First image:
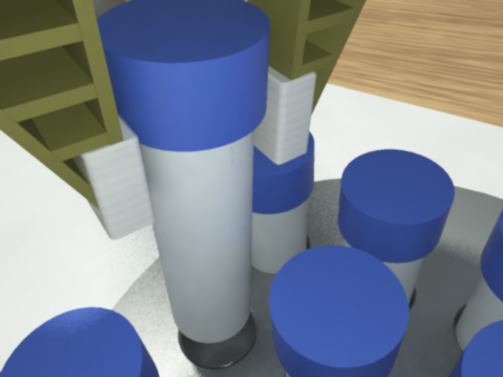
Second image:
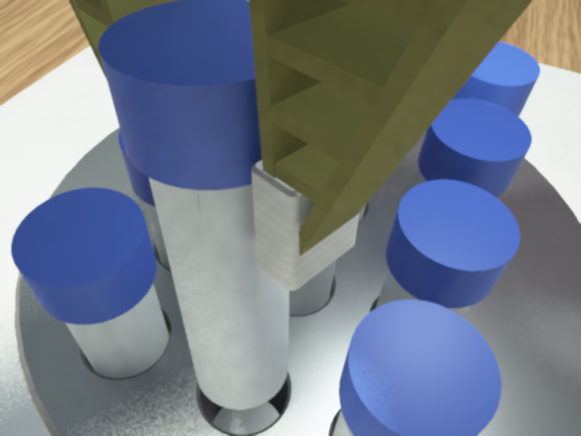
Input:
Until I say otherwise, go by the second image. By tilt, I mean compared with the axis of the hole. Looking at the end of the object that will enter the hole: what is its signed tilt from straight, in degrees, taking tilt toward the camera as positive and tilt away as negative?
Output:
6°
